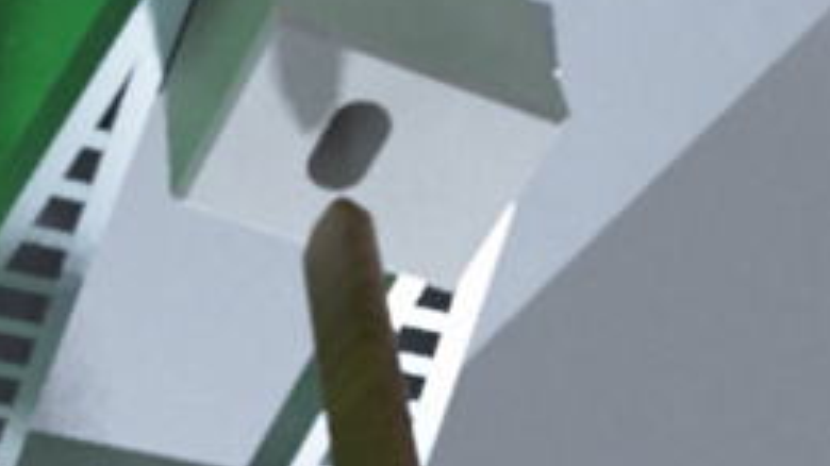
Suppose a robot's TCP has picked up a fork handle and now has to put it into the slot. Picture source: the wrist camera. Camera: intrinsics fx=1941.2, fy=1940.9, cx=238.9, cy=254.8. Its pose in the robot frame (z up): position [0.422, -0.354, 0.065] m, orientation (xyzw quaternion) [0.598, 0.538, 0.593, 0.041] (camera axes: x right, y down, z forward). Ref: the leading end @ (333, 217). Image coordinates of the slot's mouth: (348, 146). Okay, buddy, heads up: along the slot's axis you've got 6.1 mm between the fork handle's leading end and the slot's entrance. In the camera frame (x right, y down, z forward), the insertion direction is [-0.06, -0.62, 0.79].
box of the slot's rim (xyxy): [306, 100, 392, 191]
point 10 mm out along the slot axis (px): (359, 203)
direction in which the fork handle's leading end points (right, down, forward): [-0.06, -0.62, 0.79]
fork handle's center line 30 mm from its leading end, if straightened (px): (367, 415)
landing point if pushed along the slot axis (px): (327, 182)

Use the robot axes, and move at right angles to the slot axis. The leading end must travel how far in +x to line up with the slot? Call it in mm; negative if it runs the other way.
-4.8

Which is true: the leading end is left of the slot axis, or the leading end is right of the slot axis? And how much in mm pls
left, 2.9 mm

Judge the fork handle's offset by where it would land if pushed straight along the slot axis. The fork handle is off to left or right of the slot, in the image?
Left

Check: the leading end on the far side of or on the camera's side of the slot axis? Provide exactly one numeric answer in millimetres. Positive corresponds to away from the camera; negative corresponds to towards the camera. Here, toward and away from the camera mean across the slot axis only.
4.1

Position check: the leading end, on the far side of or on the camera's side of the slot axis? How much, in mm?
far side, 4.1 mm

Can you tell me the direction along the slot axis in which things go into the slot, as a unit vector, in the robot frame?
[0.24, 0.68, -0.70]

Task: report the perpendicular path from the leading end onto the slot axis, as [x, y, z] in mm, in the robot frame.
[-4.8, 1.4, -0.3]

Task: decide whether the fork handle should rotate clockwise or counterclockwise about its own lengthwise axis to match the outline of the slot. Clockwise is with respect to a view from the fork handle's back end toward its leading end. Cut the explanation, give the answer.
counterclockwise
